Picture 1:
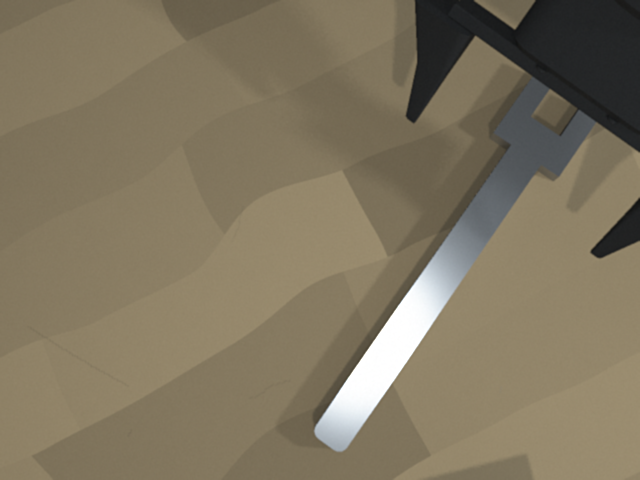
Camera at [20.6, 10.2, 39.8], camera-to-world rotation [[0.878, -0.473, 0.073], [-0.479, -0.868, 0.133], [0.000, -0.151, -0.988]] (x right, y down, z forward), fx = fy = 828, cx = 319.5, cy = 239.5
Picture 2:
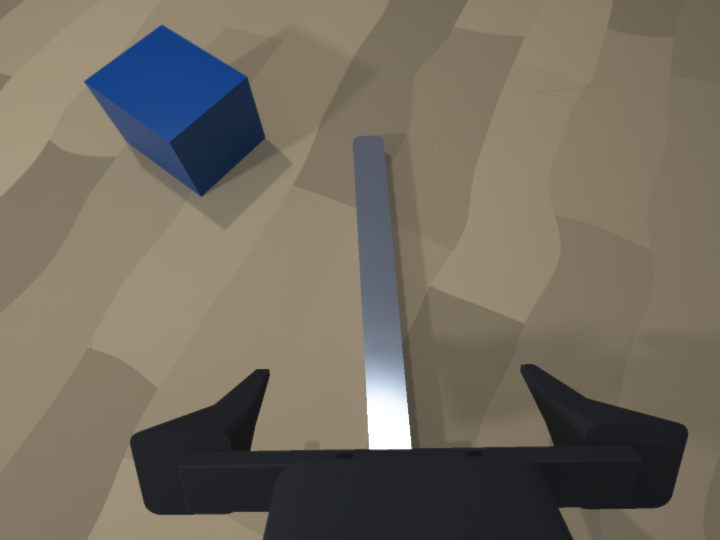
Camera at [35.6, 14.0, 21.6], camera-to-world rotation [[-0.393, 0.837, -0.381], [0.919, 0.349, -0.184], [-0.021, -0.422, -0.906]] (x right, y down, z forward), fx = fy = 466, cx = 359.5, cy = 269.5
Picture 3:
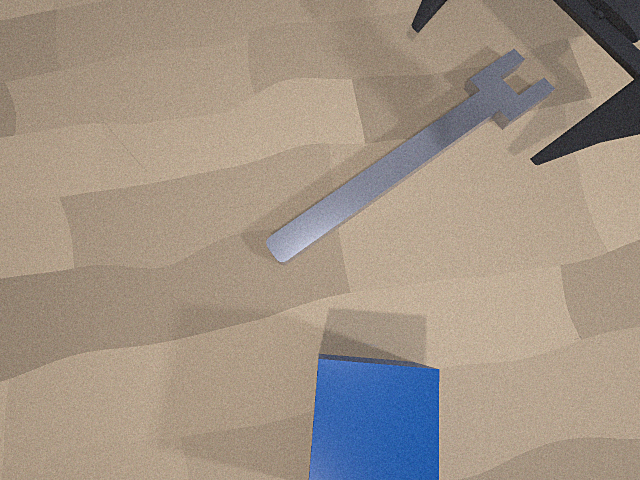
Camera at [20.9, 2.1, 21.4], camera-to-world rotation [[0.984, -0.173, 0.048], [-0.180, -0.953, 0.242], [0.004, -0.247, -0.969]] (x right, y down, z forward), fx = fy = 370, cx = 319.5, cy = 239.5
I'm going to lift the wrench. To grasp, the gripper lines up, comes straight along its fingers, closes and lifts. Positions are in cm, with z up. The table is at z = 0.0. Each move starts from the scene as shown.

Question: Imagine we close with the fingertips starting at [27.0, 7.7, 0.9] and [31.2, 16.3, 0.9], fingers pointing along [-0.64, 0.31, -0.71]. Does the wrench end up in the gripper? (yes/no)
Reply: no

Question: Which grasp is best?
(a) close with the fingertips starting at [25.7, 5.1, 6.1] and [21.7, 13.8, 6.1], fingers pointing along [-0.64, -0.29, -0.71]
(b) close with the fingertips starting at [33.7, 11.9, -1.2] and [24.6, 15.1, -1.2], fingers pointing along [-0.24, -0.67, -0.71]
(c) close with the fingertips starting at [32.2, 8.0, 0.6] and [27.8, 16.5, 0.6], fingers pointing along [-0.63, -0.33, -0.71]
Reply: (c)

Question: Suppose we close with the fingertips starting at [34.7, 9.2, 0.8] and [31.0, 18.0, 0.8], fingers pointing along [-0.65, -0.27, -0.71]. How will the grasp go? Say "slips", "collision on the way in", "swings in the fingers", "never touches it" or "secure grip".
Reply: secure grip

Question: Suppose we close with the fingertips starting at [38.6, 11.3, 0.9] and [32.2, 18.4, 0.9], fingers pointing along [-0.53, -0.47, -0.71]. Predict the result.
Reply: It slips out of the fingers as they lift.
